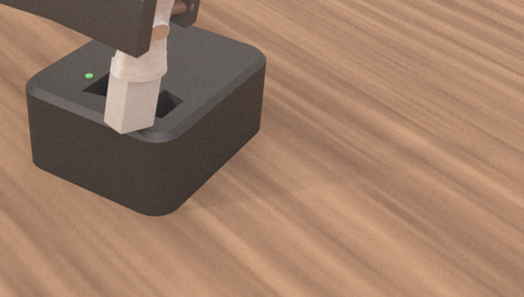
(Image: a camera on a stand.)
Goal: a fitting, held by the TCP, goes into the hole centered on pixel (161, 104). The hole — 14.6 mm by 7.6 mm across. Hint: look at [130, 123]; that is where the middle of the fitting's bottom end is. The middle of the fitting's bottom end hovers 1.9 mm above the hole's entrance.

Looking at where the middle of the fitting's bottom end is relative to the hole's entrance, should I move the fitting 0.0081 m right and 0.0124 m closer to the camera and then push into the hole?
No. That move goes the wrong way. Swing the fitting's top 7 deg left and 3 deg farther from the camera, pivoting on its bottom. Turn it 23 deg counterclockwise, as seen from its top. Shift the fitting 0.0081 m right and 0.0124 m farther from the camera. Then push it straight in.
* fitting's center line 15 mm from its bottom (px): [138, 75]
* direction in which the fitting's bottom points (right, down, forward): [-0.21, 0.78, 0.59]
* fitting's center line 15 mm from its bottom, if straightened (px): [130, 73]
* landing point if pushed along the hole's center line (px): [131, 129]
